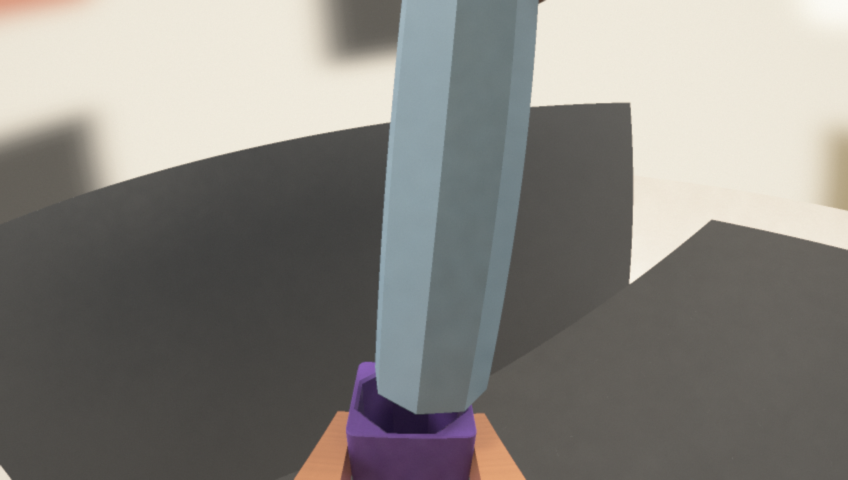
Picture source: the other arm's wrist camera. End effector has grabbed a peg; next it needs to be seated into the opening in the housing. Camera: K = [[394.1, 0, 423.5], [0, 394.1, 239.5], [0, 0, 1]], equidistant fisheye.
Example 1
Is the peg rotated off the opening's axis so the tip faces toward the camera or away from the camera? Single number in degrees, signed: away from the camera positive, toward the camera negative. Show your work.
Tip at x=429, y=378
50 mm back along its center line: x=448, y=218
If it were straight, that would be at x=436, y=218
The difference has a component of 1.5 px away from the camera
At about 0.95 px/mm, that's 1.5 / 0.95 = 1.6 mm
Its tail end leans asin(1.6 / 50) = 2° that way, so its tip points toward the camera
Answer: -2

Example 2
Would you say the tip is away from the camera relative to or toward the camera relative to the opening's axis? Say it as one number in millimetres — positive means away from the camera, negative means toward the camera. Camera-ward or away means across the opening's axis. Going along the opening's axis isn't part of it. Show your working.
Tip at x=429, y=378, opening at x=411, y=395
Gap along the axis ≈ 7.9 mm
Pushed straight in, it lands at x=428, y=398
Its miss has a component of 2.0 px toward the camera
Scale that way ≈ 1.98 px/mm
Offset = 2.0 / 1.98 = 1.0 mm
Answer: -1.0
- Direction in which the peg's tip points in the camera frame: [-0.09, 0.96, 0.26]
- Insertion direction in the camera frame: [-0.03, 0.96, 0.29]
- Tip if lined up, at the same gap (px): x=411, y=376
